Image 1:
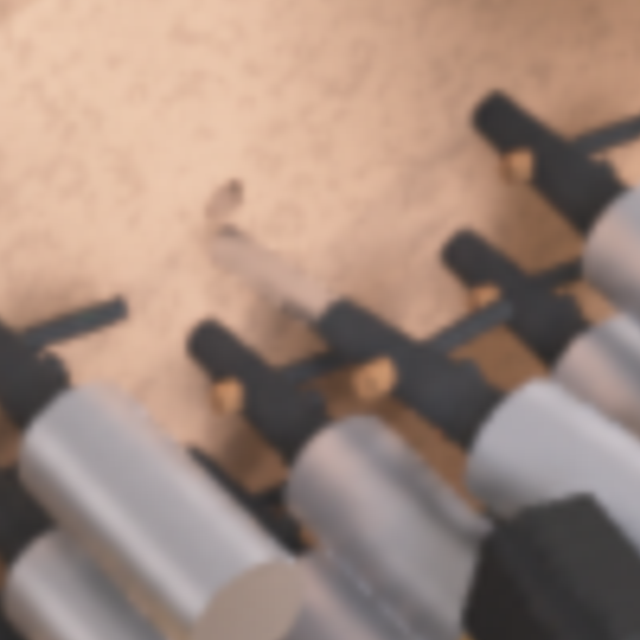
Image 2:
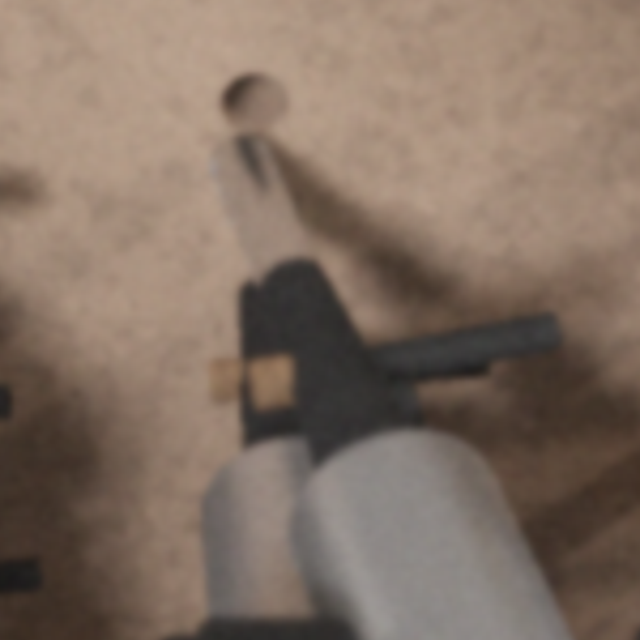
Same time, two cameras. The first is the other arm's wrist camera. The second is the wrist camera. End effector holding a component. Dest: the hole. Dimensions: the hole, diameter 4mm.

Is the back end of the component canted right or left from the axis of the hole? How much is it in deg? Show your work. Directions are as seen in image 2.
Tip at (238, 160)
30 mm back along its center line: (381, 490)
If it were straight, that would be at (277, 510)
The difference has a component of 106.1 px right
At about 20.37 px/mm, that's 106.1 / 20.37 = 5.2 mm
Its back end leans asin(5.2 / 30) = 10° that way, so its tip points left
Answer: 10° right
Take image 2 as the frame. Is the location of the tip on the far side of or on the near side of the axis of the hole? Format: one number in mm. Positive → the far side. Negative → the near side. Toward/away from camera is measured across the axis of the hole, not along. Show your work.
Image 2: tip at (238, 160), hole at (254, 102)
Image 1: tip at (223, 243), hole at (225, 201)
Let g be the gap along the axis, d the offset away from image 2's camera, and s the offset to the right in image 2
s ≈ -1.3 mm
In image 2 it looks 3.1 mm out along the axis: 0.55 g + 0.84 d + 0.01 s = 3.1
In image 1 it looks 2.2 mm out along the axis: 0.78 g + 0.47 d + 0.41 s = 2.2
Solving: g = 2.1 mm, d = 2.3 mm
Answer: +2.3
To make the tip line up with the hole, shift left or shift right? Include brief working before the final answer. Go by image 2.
Tip at (238, 160), hole at (254, 102)
Gap along the axis ≈ 2.0 mm
Pushed straight in, it lands at (236, 140)
Its miss has a component of 22.4 px left
Scale that way ≈ 17.52 px/mm
Offset = 22.4 / 17.52 = 1.3 mm
Answer: right
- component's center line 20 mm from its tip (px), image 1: (399, 363)
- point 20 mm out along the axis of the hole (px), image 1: (368, 336)
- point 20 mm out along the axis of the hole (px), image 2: (280, 318)
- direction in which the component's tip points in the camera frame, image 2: [-0.29, -0.66, 0.69]
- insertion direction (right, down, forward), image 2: [-0.12, -0.70, 0.71]
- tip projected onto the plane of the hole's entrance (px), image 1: (209, 230)
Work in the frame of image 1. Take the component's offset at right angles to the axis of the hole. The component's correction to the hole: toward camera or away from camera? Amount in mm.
Toward camera, 1.0 mm.
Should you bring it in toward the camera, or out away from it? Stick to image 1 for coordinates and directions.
In toward the camera
